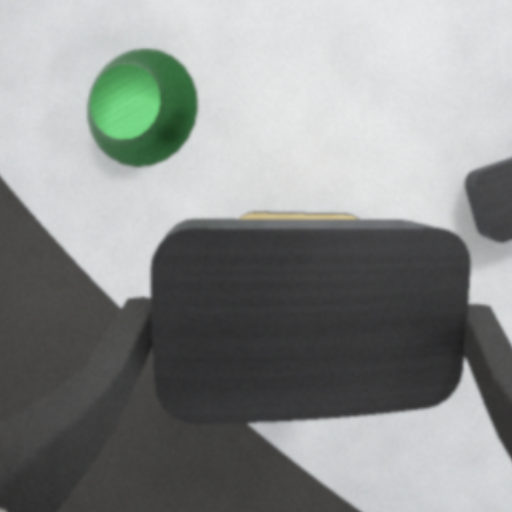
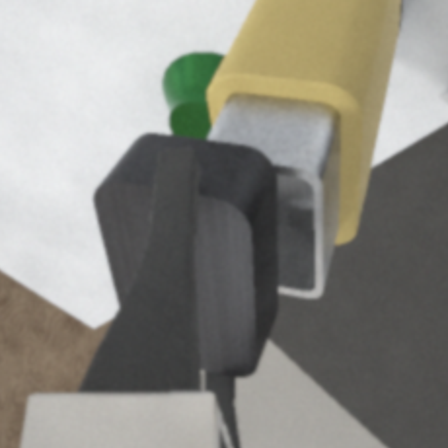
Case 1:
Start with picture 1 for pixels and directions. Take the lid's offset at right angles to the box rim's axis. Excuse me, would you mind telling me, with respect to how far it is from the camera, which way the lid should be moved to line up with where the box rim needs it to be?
Farther from the camera
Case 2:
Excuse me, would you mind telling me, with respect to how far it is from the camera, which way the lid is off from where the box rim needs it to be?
Too near the camera
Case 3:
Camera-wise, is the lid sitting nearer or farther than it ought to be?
nearer
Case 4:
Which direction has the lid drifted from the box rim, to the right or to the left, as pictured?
It has drifted to the right.
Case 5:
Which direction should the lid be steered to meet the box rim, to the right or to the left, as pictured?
It should be steered to the left.
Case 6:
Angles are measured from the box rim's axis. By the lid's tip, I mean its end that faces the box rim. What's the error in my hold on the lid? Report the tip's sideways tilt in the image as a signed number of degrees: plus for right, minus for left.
-10.6°
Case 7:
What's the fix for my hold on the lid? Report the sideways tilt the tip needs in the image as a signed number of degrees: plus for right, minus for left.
10.6°
